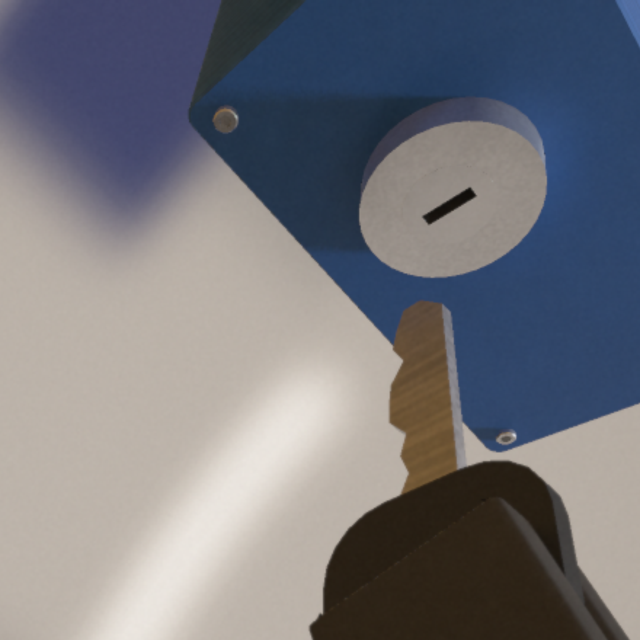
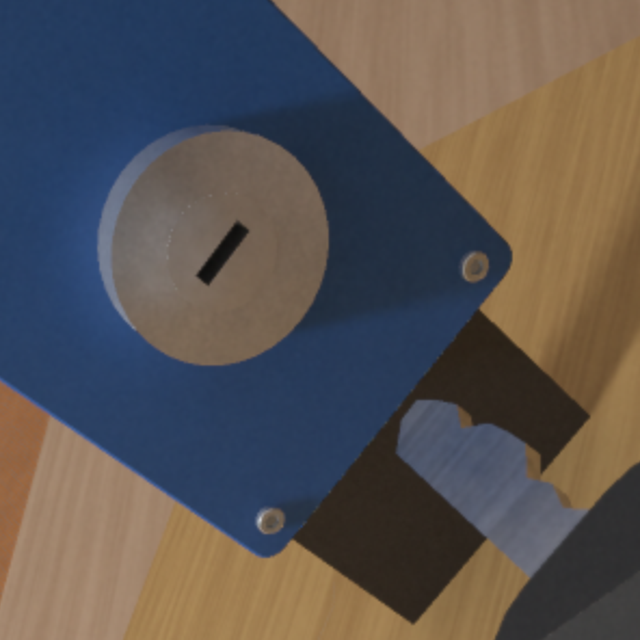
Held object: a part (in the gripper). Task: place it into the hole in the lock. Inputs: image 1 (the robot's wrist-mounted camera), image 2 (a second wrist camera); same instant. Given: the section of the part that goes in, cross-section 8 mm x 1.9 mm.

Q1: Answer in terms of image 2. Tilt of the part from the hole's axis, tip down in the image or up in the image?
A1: Up

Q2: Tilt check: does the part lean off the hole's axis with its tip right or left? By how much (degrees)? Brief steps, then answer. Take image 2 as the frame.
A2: Tip at [416, 414]
30 mm back along its center line: [577, 548]
If it were straight, that would be at [599, 536]
The difference has a component of 19.2 px left
At about 11.39 px/mm, that's 19.2 / 11.39 = 1.7 mm
Its tail end leans asin(1.7 / 30) = 3° that way, so its tip points right
Final answer: Right, 3°

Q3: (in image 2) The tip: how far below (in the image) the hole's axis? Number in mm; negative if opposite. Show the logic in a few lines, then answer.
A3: Tip at [416, 414], hole at [222, 253]
Gap along the axis ≈ 36.8 mm
Pushed straight in, it lands at [279, 323]
Its miss has a component of 73.9 px down in the image
Scale that way ≈ 8.19 px/mm
Offset = 73.9 / 8.19 = 9.0 mm
Final answer: 9.0

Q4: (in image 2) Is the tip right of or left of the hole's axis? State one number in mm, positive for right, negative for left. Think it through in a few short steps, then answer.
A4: Tip at [416, 414], hole at [222, 253]
Gap along the axis ≈ 36.8 mm
Pushed straight in, it lands at [279, 323]
Its miss has a component of 59.0 px right
Scale that way ≈ 7.68 px/mm
Offset = 59.0 / 7.68 = 7.7 mm
Final answer: 7.7

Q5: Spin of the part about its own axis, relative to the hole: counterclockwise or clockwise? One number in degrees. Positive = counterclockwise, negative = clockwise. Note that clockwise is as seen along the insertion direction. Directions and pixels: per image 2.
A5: 3

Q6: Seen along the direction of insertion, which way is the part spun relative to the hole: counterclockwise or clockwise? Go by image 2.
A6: It's spun counterclockwise.
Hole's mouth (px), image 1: [448, 206]
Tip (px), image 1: [416, 309]
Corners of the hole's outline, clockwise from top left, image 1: [421, 216], [470, 186], [477, 196], [428, 225]
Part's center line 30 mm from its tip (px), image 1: [428, 493]
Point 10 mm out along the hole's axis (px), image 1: [448, 246]
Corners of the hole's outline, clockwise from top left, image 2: [237, 219], [250, 230], [208, 286], [195, 275]
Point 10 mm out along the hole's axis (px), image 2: [251, 270]
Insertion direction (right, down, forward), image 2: [-0.30, -0.43, 0.85]
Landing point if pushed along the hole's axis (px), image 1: [421, 145]

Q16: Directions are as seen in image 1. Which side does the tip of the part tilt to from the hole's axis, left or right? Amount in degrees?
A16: Left, 4°

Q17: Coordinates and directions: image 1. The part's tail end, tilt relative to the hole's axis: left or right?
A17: Right
